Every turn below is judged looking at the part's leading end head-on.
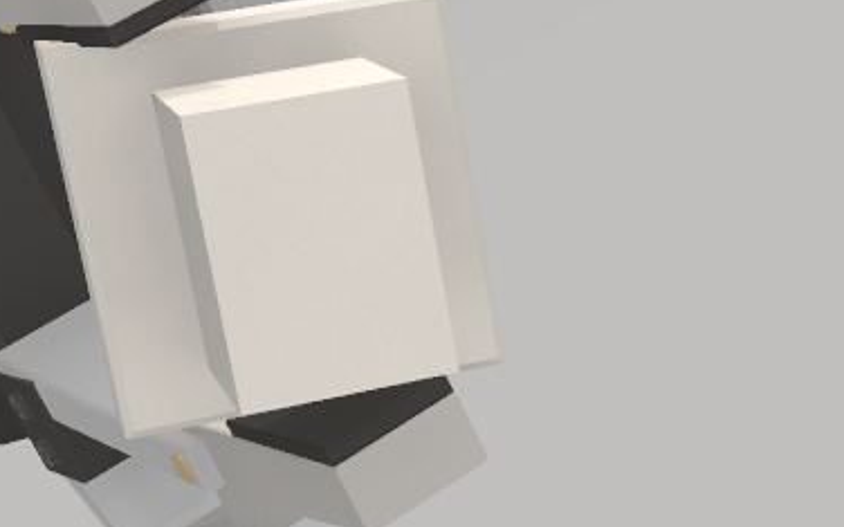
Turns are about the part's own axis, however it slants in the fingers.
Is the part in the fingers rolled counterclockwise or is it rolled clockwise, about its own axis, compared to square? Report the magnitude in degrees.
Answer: Clockwise, 16°
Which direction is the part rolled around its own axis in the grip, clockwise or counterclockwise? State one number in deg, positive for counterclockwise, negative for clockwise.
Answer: -16
